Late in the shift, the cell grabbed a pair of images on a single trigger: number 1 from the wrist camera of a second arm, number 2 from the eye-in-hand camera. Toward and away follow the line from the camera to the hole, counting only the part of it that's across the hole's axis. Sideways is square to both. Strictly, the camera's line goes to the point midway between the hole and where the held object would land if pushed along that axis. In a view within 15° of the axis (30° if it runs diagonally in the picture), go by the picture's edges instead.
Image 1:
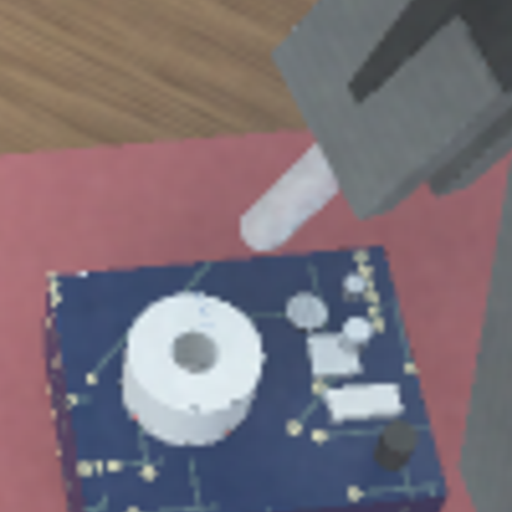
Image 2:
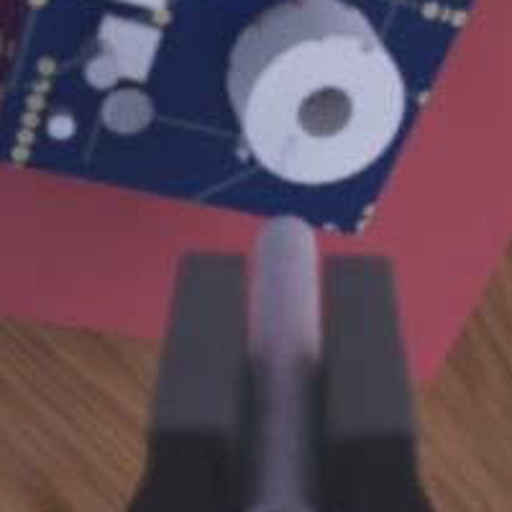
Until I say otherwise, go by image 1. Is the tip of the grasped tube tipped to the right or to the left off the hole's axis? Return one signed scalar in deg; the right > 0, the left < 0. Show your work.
Tip at (260, 230)
10 mm back along its center line: (293, 199)
If it were straight, that would be at (271, 191)
The difference has a component of 23.6 px to the right
At about 7.2 px/mm, that's 23.6 / 7.2 = 3.3 mm
Its rear end leans asin(3.3 / 10) = 19° that way, so its tip points to the left
Answer: -19
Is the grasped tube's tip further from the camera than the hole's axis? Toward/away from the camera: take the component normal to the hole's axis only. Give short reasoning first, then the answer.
Image 1: tip at (260, 230), hole at (194, 352)
Image 2: tip at (286, 243), hole at (325, 112)
Let g be the gap along the axis, d the offset away from image 1's camera, and s the offset to the right in image 1
s ≈ 5.0 mm
In image 1 it looks 19.3 mm out along the axis: 0.51 g + 0.86 d - 0.01 s = 19.3
In image 2 it looks -10.8 mm across the axis (right is positive): -0.93 d - 0.36 s = -10.8
Solving: g = 21.6 mm, d = 9.7 mm
Answer: yes
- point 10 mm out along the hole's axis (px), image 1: (202, 318)
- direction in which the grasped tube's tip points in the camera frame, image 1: [-0.33, 0.39, 0.86]
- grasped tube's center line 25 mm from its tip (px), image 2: (284, 340)
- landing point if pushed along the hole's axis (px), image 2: (246, 146)
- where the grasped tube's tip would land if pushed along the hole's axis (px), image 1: (239, 307)
